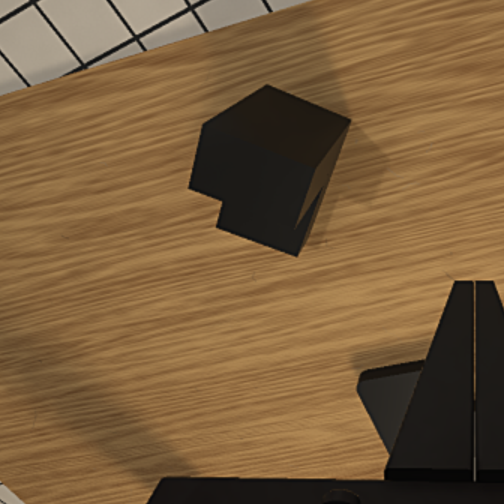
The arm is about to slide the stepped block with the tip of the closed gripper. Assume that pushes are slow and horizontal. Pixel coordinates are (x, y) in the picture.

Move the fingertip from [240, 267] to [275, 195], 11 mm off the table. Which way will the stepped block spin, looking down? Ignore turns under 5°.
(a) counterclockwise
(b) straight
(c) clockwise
b
